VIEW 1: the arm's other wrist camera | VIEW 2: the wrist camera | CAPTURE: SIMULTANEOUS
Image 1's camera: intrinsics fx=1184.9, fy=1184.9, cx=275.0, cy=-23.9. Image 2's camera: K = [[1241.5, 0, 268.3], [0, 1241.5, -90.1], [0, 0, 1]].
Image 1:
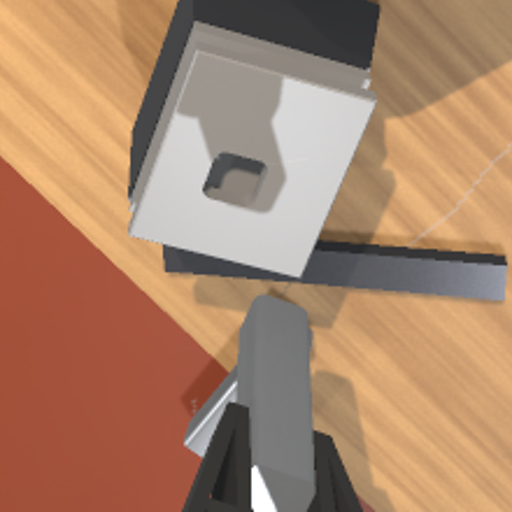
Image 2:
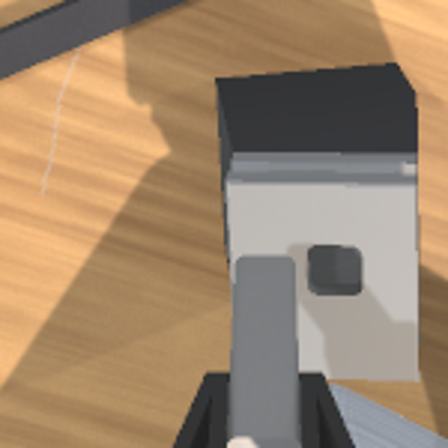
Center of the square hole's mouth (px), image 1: (235, 180)
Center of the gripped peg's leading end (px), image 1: (273, 324)
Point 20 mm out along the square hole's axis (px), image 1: (241, 246)
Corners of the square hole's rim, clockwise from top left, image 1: (217, 149), (270, 164), (252, 209), (199, 196)
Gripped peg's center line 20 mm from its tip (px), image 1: (273, 402)
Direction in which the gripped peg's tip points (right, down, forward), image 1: [0.00, -0.31, 0.95]
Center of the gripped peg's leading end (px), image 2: (264, 281)
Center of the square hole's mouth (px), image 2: (334, 270)
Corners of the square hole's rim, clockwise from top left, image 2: (305, 244), (362, 246), (363, 296), (307, 295)
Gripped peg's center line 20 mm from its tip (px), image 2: (264, 364)
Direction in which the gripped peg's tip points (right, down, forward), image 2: [0.00, -0.31, 0.95]
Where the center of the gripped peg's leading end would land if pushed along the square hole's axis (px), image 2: (279, 212)
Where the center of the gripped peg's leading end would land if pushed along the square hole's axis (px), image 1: (263, 243)
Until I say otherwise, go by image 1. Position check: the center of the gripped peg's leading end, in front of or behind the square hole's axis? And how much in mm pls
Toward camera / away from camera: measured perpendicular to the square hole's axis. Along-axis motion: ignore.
14 mm behind
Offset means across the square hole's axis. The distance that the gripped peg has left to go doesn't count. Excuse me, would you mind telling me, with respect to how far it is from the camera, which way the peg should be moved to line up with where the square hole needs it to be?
Nearer the camera
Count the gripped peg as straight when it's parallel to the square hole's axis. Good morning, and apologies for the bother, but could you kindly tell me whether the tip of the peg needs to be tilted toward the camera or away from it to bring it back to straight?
Toward
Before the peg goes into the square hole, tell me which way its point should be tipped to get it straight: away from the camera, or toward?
Toward
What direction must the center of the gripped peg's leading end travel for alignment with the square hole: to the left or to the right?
Left
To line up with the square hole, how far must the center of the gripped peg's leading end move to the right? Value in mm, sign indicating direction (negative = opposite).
-4
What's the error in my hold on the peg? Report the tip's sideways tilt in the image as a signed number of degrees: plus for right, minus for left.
4°
